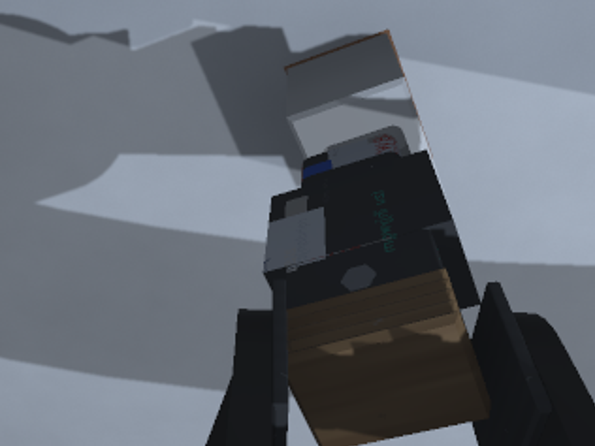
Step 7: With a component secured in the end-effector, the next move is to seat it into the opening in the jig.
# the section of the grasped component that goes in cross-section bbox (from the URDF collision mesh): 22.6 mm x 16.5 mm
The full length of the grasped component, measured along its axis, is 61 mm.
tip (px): [356, 173]
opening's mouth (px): [368, 161]
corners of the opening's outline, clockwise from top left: [319, 149], [399, 122], [418, 172], [339, 197]
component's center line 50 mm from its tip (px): [378, 334]
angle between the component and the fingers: 8°
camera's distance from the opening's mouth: 17.4 cm
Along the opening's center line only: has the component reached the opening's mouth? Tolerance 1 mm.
no
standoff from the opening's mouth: 27 mm
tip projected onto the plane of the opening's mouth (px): [347, 118]
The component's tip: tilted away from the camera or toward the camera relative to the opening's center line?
away
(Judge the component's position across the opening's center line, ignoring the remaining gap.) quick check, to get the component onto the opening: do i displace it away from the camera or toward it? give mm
away from the camera, 15 mm
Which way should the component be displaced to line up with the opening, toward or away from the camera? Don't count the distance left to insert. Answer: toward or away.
away
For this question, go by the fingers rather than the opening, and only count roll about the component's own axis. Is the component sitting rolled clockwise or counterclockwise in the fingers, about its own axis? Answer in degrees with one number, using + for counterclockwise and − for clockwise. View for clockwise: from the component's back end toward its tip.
22
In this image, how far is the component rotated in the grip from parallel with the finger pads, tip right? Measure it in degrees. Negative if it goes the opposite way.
4
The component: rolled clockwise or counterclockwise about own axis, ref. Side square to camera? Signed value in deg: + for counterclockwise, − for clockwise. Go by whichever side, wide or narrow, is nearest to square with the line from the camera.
12
